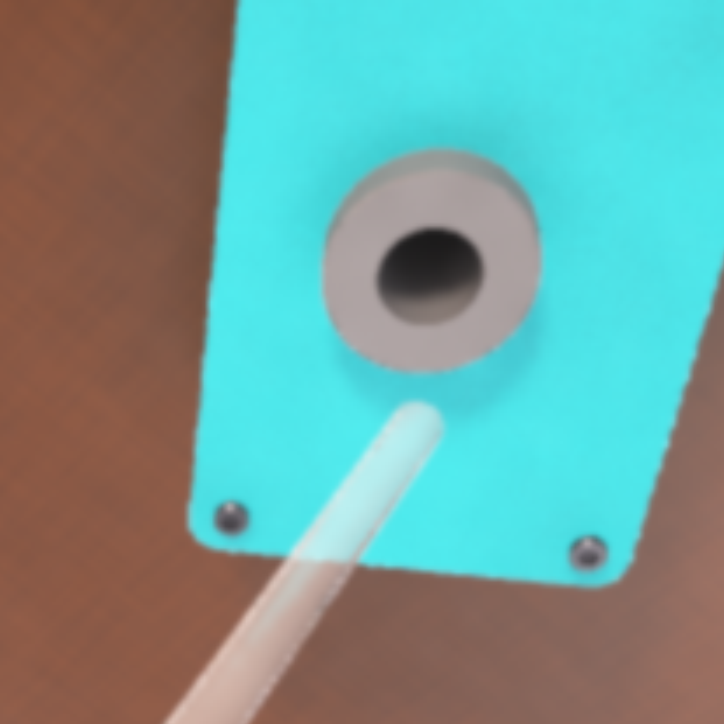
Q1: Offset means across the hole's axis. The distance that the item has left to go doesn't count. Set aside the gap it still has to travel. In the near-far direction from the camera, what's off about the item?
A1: It's too far from the camera.
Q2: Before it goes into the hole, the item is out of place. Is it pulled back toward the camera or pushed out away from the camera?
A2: Pushed out
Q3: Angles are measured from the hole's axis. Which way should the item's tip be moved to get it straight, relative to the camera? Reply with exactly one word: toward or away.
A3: toward
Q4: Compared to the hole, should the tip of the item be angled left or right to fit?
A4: Left.
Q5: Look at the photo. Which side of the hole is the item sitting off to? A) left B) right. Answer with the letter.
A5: A
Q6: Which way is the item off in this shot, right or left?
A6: It's off to the left.
